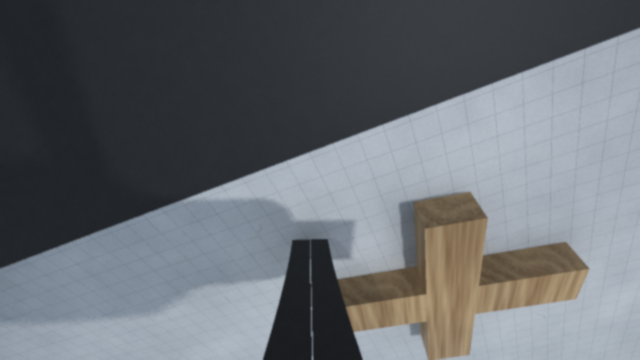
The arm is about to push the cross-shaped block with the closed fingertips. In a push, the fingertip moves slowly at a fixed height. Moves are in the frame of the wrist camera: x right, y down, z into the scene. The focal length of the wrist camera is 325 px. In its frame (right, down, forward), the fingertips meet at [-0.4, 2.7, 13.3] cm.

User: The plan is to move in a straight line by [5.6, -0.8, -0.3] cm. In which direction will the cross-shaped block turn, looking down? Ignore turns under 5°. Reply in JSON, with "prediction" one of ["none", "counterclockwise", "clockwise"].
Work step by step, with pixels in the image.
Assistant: The push goes from [310, 245] to [451, 226].
In the image, it goes mostly right.
The center of mass is at [445, 290]. Projected to the push's height, it's at [443, 285].
The push's line passes above the center of mass.
Pushing right, above the center of mass, turns it clockwise.
Answer: {"prediction": "clockwise"}
